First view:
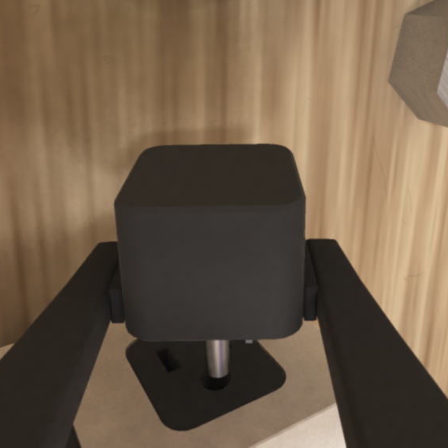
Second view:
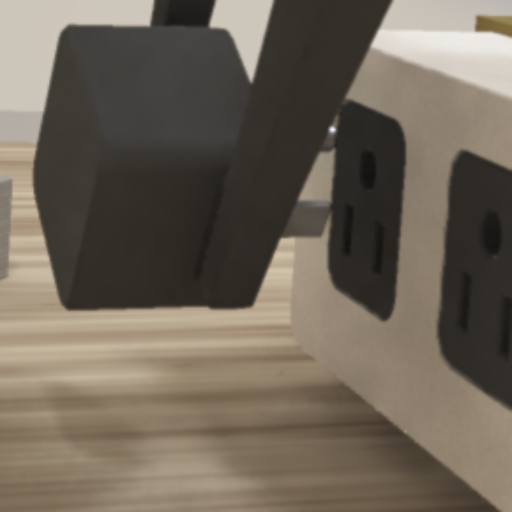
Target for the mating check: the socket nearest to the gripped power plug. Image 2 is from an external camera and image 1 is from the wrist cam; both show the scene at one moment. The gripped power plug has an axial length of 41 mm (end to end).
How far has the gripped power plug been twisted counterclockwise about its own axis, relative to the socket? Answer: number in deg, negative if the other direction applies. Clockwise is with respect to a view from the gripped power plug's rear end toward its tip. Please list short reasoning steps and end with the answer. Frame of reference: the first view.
Across its tip, its midline runs from [185, 351] to [252, 350]
Matched to the socket, that would run from [188, 363] to [247, 339]
So it's rolled about 30° clockwise
Answer: -30

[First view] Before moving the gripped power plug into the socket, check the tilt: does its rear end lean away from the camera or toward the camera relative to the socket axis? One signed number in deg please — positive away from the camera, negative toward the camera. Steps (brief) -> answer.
If it were straight, the gripped power plug would be seen about 51° from end-on
It's seen about 51° from end-on
Its rear end leans 51 - 51 = 0°
Answer: 0

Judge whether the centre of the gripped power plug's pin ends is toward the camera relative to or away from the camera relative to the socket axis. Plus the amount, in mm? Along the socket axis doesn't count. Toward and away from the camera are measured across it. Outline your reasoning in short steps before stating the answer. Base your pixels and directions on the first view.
The first view: tip at [219, 351], socket at [202, 362]
The second view: tip at [323, 166], socket at [364, 207]
Let g be the gap along the axis, d the offset away from the first view's camera, and s the offset to the right in the first view
s ≈ 3.6 mm
In the first view it looks 1.9 mm out along the axis: 0.76 g + 0.64 d - 0.01 s = 1.9
In the second view it looks -6.4 mm across the axis (down is positive): 0.79 d - 0.62 s = -6.4
Solving: g = 7.0 mm, d = -5.3 mm
Answer: toward, 5.3 mm

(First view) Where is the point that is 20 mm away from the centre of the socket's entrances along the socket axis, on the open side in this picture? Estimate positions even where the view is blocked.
[199, 284]

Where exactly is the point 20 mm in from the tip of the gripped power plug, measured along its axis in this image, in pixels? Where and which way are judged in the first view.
[216, 267]

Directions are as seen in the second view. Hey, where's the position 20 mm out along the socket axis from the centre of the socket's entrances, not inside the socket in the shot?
[242, 208]

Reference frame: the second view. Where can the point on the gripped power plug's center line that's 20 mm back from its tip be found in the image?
[198, 166]

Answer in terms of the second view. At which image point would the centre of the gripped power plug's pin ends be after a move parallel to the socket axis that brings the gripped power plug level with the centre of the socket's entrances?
[365, 165]

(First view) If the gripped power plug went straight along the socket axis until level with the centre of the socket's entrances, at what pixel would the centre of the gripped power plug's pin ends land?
[219, 378]
